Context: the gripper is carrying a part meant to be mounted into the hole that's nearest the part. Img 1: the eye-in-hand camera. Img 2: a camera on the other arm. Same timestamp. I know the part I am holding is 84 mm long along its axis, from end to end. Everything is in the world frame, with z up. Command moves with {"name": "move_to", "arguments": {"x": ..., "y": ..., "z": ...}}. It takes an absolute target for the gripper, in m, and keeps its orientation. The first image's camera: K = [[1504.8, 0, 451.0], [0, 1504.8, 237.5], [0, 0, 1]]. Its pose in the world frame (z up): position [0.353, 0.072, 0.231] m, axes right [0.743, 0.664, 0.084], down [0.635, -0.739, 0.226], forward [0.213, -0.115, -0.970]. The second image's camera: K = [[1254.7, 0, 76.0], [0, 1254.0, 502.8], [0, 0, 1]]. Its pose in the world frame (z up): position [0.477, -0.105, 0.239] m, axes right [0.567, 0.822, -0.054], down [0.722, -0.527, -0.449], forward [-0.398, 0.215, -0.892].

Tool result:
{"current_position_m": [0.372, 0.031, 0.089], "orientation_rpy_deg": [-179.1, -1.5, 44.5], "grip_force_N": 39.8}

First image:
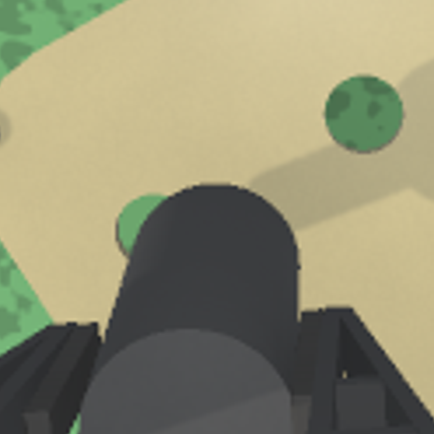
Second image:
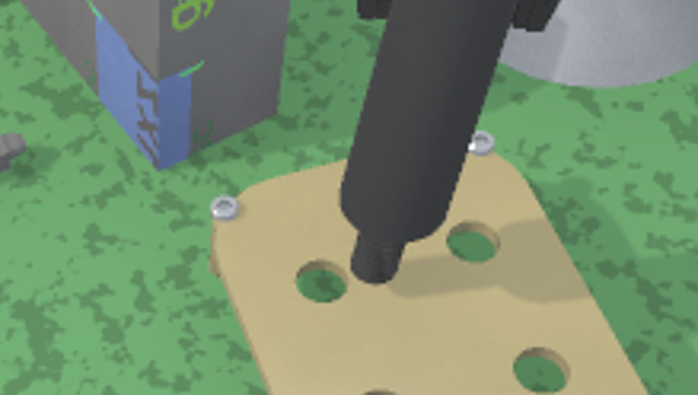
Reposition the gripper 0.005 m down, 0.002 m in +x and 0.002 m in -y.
{"name": "move_to", "arguments": {"x": 0.374, "y": 0.029, "z": 0.084}}
